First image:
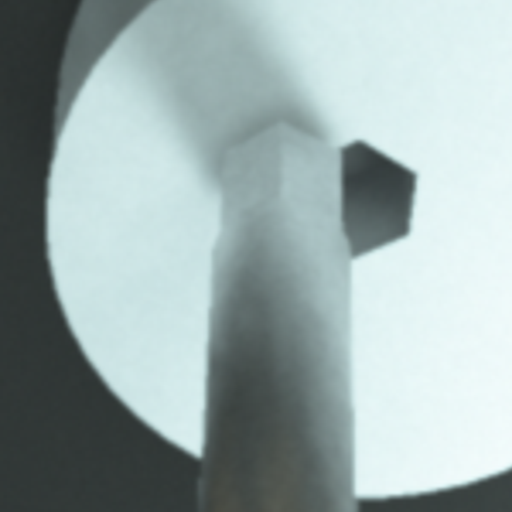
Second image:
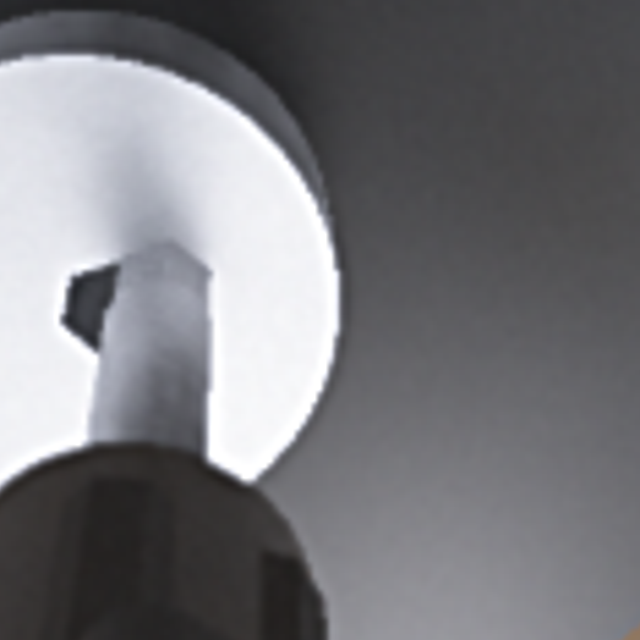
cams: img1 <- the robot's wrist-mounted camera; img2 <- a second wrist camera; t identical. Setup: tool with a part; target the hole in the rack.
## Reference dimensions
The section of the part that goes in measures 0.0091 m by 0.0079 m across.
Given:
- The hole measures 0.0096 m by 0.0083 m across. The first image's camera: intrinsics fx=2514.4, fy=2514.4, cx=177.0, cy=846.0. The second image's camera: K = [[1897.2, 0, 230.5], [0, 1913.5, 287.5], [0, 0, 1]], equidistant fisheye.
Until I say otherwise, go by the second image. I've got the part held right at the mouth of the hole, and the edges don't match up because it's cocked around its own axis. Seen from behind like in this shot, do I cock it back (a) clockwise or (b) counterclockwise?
a
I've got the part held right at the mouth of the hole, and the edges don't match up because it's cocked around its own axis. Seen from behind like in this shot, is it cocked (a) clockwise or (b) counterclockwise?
b
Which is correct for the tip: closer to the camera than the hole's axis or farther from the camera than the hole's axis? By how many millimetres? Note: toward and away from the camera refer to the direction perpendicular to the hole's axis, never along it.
Closer, 3 mm
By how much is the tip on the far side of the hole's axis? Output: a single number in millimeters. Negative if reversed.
-3
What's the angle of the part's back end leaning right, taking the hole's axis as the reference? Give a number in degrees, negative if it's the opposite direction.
0
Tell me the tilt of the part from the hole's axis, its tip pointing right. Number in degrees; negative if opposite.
0
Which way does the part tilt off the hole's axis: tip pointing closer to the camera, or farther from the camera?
Farther
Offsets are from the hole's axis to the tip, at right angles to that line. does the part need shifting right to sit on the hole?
no
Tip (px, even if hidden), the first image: [282, 177]
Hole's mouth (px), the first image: [353, 201]
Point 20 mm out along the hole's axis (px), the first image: [364, 373]
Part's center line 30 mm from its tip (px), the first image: [278, 451]
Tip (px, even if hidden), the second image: [163, 285]
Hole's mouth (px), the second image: [110, 309]
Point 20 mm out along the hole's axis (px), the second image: [93, 416]
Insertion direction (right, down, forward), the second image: [0.01, -0.40, 0.92]
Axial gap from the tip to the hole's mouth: 0 mm
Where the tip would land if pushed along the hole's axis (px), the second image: [164, 284]
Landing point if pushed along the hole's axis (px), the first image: [282, 175]
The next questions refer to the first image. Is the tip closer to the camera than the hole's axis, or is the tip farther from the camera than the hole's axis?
Closer
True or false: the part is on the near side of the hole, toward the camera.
True
